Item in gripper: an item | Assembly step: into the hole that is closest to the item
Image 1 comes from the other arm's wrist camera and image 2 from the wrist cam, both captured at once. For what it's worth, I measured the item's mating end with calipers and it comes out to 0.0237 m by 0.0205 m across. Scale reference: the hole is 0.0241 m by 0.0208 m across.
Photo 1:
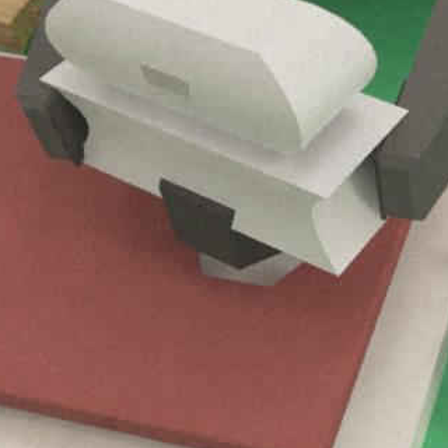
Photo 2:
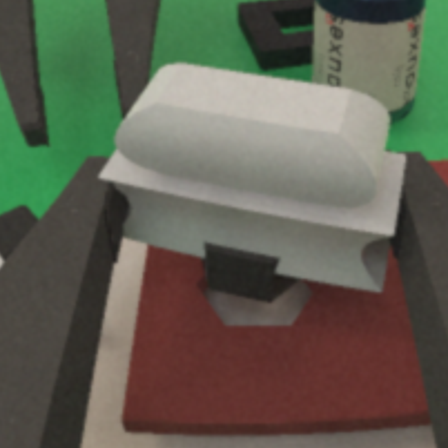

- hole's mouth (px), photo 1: (257, 231)
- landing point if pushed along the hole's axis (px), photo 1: (255, 240)
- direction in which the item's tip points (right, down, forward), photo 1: [0.02, 0.62, 0.78]
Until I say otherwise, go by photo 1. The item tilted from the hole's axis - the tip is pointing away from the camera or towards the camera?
towards
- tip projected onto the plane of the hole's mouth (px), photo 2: (255, 277)
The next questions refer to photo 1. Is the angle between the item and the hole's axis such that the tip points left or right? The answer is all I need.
left
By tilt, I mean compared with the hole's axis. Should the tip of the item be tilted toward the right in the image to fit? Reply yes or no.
yes
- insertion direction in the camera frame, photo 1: [0.03, 0.58, 0.82]
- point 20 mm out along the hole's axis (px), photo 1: (232, 141)
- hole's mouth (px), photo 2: (257, 284)
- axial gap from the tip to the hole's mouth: 5.6 mm
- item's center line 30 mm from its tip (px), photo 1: (210, 56)
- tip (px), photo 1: (249, 216)
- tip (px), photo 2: (255, 258)
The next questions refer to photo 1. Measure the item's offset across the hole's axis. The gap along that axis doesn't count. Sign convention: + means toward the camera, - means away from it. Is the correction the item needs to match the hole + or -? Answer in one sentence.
The correction is -.
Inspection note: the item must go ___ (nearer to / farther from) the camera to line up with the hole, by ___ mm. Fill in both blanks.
Farther from, 1.8 mm
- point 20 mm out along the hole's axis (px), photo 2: (257, 210)
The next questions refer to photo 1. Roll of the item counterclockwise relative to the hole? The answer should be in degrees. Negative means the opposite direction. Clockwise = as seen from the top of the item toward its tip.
-16.2
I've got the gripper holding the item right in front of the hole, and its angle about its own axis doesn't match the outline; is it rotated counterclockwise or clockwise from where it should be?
It's rotated 16.2° clockwise from where it should be.
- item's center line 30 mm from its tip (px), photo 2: (254, 140)
